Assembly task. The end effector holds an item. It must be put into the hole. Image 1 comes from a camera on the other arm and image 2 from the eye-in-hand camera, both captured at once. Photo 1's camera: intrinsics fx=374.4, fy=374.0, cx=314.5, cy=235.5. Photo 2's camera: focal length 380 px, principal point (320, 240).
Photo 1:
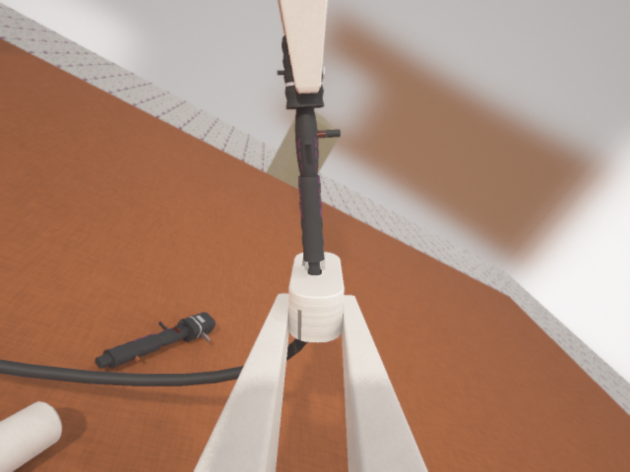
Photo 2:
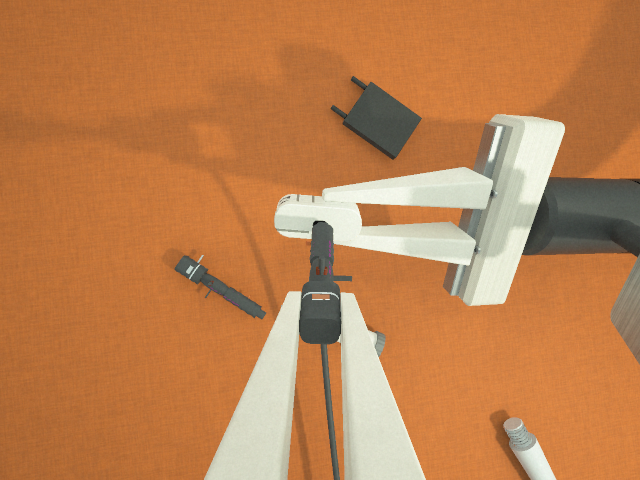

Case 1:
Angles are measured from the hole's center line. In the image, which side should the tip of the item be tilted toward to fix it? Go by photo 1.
Left
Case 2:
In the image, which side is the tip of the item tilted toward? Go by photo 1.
Right
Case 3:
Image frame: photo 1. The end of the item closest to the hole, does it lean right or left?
It leans right.
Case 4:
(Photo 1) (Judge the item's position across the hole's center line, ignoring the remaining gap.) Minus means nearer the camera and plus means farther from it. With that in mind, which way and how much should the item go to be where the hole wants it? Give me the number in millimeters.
+1 mm
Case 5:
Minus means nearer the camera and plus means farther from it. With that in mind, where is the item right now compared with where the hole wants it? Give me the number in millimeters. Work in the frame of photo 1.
-1 mm
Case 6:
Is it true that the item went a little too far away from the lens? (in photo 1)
No
